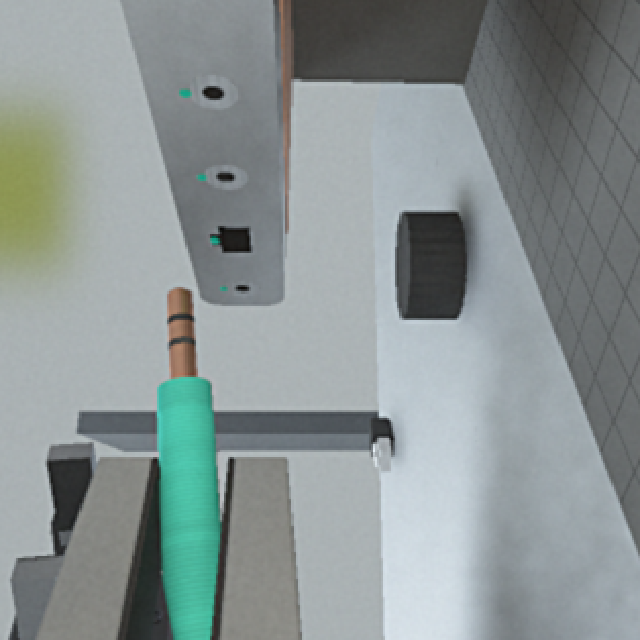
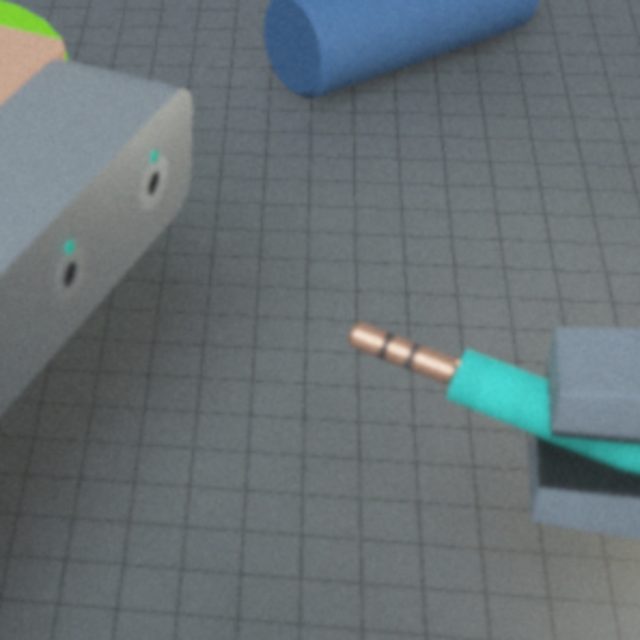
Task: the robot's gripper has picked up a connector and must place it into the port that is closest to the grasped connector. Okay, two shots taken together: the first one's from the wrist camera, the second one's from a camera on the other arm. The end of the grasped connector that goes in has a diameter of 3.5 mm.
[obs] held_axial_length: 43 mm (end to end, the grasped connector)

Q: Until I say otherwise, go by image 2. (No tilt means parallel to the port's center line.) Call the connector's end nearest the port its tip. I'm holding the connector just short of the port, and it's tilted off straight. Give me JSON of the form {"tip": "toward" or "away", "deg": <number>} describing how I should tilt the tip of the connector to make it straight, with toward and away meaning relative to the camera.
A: {"tip": "away", "deg": 7.8}
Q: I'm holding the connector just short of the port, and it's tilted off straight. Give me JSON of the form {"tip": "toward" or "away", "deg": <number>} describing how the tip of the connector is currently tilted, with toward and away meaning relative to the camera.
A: {"tip": "toward", "deg": 7.8}
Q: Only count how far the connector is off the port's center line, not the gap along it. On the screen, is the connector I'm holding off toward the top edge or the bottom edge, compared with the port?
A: top
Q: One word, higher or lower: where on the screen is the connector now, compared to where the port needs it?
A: higher
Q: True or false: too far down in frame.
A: False
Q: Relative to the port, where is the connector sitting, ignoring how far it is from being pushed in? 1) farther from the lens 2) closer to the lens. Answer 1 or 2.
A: 1
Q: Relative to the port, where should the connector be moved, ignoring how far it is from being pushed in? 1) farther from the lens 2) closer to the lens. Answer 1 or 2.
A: 2
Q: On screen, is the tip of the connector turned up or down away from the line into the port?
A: up
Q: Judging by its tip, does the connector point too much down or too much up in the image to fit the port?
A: up
